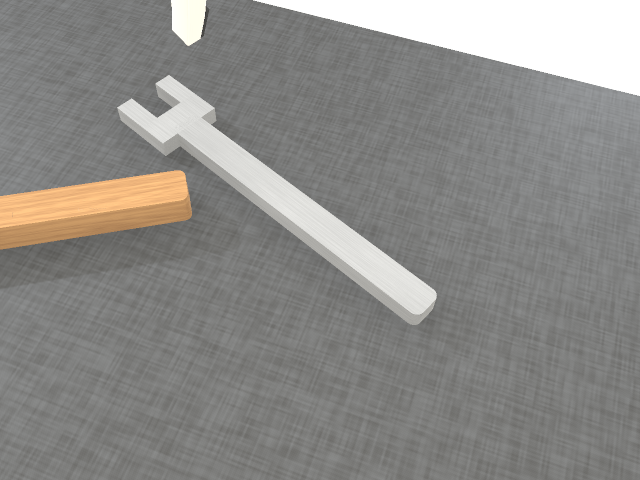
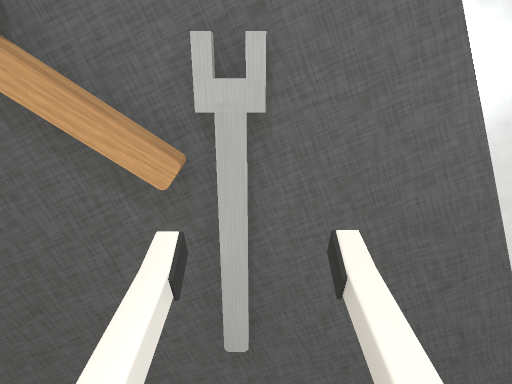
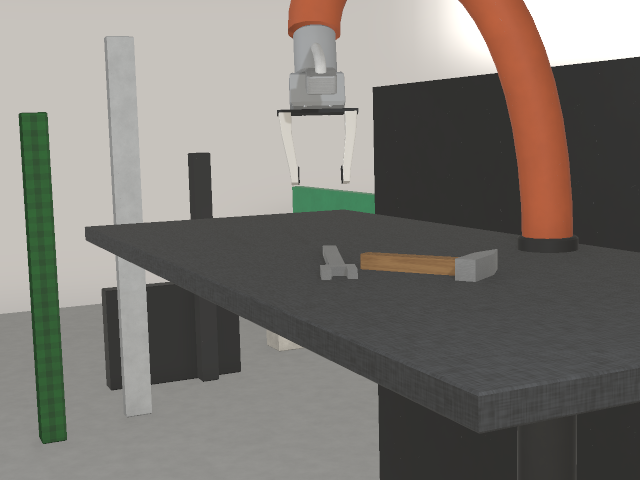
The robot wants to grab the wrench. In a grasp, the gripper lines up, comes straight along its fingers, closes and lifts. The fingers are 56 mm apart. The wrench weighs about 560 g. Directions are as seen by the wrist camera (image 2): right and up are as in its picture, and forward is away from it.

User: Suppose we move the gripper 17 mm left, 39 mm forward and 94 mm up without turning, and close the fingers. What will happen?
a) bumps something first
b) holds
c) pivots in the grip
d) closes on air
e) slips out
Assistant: d

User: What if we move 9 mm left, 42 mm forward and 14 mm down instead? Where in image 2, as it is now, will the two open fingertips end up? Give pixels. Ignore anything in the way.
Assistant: (186, 257) and (294, 256)

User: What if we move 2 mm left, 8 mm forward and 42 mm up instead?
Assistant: (184, 139) and (318, 137)

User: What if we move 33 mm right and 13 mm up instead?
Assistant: (271, 208) and (413, 207)

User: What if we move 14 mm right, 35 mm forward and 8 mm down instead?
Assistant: (229, 248) and (342, 247)

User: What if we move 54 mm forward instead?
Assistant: (206, 227) and (307, 226)

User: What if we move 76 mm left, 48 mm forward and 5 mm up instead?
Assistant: (62, 220) and (167, 219)

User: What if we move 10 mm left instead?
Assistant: (160, 242) and (303, 241)

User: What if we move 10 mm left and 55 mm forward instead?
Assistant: (189, 227) and (289, 226)
